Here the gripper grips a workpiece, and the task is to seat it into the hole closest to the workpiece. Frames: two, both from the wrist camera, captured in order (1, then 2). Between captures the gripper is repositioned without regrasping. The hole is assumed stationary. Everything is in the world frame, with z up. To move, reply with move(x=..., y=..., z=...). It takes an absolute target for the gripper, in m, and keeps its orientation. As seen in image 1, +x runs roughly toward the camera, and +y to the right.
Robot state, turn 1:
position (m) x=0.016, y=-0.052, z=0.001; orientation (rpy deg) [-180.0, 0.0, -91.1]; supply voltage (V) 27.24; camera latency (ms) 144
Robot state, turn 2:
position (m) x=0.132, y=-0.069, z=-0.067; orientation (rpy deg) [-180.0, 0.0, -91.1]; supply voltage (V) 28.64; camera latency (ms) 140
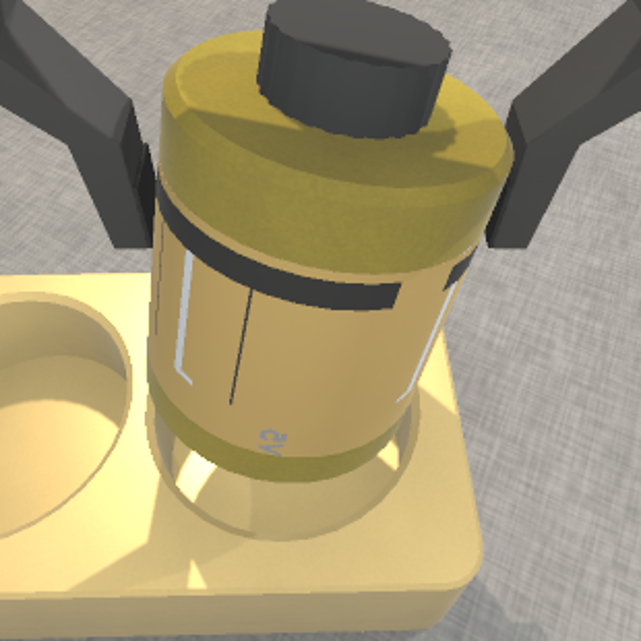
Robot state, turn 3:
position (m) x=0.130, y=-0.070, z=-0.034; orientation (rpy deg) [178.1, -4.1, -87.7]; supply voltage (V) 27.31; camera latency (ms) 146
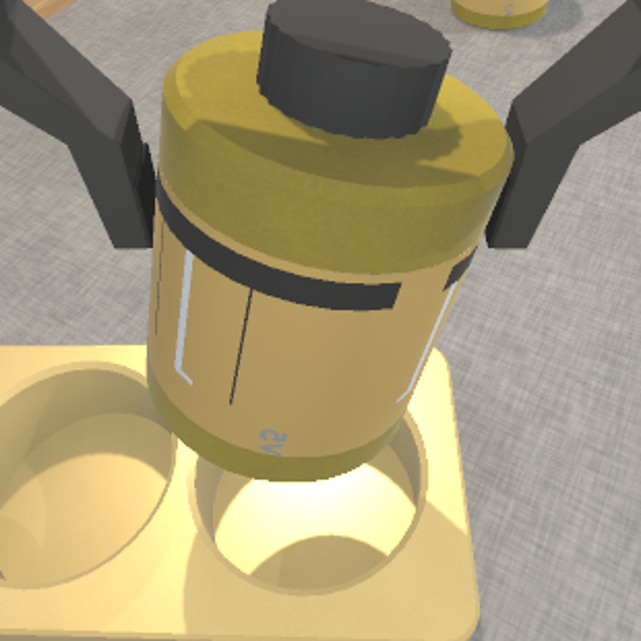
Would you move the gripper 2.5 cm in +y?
move(x=0.130, y=-0.045, z=-0.034)

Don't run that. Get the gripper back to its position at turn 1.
move(x=0.016, y=-0.052, z=0.001)
